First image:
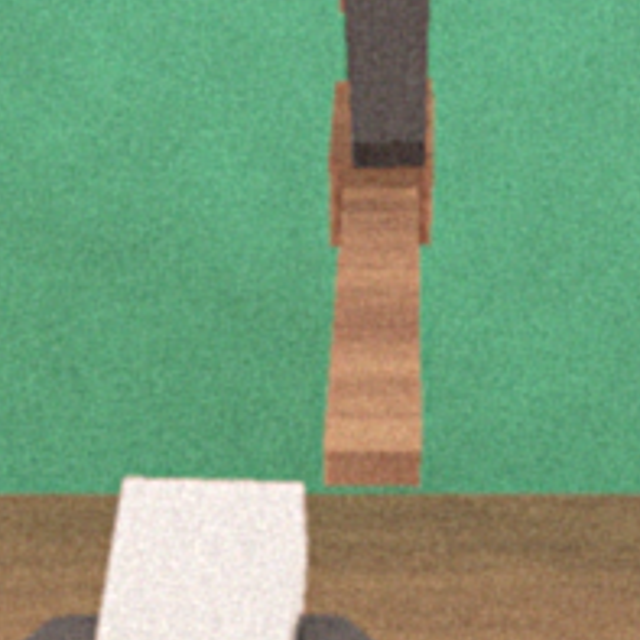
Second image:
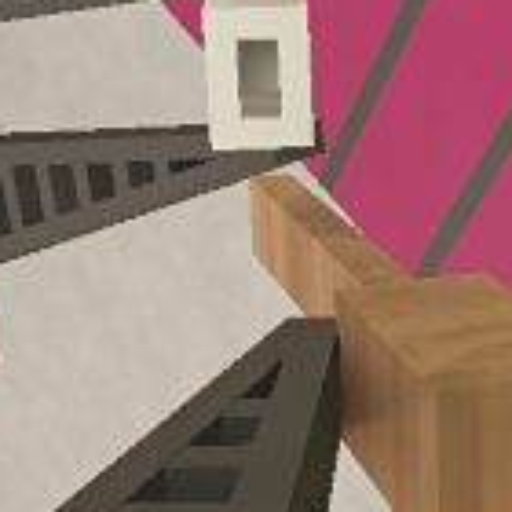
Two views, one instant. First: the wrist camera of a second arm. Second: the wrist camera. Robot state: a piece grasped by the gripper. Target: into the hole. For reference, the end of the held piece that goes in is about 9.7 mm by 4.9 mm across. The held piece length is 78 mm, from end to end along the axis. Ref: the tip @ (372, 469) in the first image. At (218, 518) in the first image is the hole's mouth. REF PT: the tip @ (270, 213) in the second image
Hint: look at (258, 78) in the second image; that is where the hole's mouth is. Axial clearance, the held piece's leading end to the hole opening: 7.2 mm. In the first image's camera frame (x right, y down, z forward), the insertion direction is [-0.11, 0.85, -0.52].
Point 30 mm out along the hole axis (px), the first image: (245, 300)
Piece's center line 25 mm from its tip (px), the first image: (376, 329)
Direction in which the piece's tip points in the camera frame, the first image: [-0.12, 0.71, -0.70]
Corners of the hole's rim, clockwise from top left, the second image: (234, 39), (278, 37), (282, 118), (239, 119)
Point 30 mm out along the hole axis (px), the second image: (256, 128)
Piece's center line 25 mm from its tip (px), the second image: (324, 266)
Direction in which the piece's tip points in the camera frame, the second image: [-0.34, -0.27, 0.90]
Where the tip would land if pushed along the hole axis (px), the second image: (270, 198)
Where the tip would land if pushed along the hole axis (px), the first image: (369, 526)
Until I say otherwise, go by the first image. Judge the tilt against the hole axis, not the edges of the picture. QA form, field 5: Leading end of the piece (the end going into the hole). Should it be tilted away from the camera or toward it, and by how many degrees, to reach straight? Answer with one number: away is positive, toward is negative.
13°
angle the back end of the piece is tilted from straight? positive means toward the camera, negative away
-13°
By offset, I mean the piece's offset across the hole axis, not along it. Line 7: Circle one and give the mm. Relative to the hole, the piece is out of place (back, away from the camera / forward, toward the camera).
Forward, toward the camera, 0.8 mm
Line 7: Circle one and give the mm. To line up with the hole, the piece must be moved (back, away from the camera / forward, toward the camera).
Back, away from the camera, 0.8 mm
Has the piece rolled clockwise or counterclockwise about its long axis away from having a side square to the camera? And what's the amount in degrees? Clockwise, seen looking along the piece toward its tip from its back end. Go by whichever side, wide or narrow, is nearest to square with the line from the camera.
1° clockwise
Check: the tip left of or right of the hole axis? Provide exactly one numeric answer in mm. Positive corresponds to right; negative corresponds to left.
+15.1
